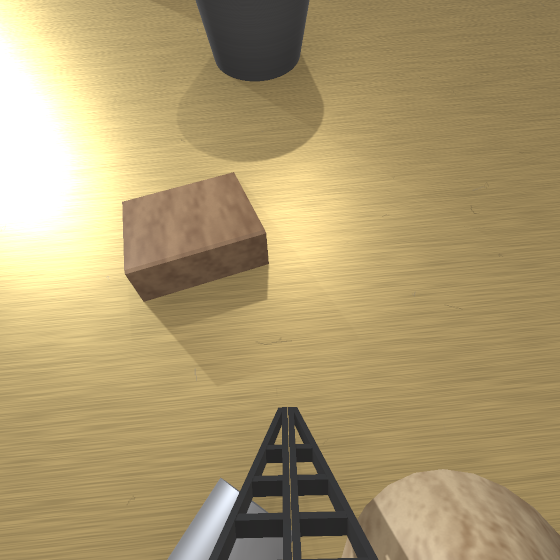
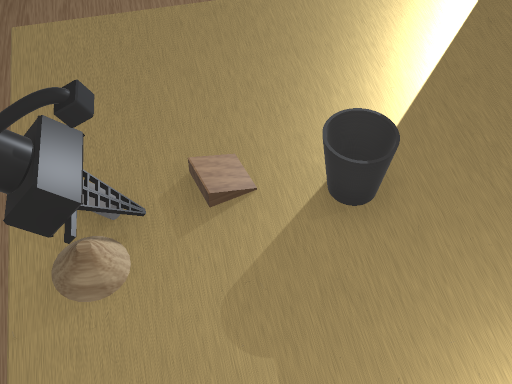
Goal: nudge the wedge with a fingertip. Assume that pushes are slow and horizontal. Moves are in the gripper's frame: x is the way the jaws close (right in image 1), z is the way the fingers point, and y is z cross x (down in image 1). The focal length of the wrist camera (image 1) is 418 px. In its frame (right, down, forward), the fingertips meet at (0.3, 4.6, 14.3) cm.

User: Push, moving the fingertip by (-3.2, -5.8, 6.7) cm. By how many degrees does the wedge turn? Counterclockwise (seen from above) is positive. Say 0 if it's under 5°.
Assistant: 27

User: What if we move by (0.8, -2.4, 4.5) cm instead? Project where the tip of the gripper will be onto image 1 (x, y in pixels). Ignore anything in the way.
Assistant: (302, 299)
